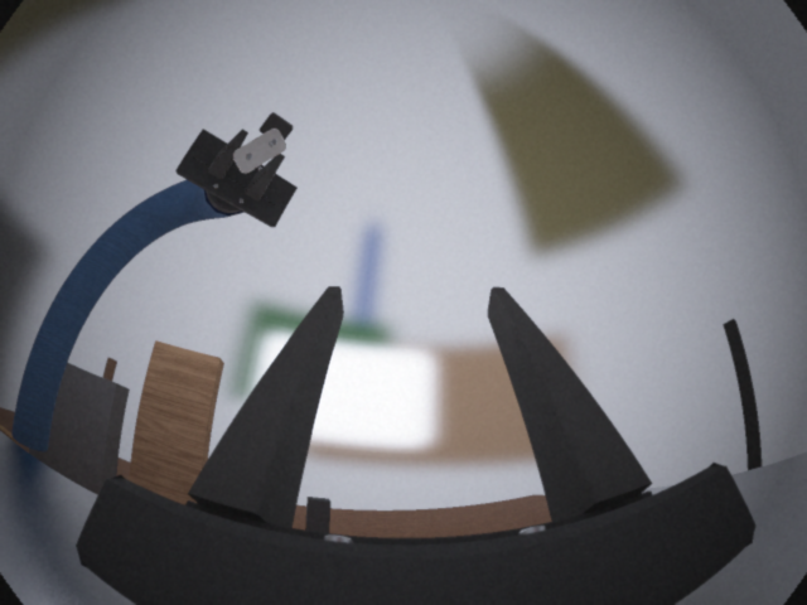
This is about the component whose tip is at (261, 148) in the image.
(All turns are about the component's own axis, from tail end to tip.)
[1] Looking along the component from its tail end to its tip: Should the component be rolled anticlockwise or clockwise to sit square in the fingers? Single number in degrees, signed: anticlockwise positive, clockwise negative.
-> -27
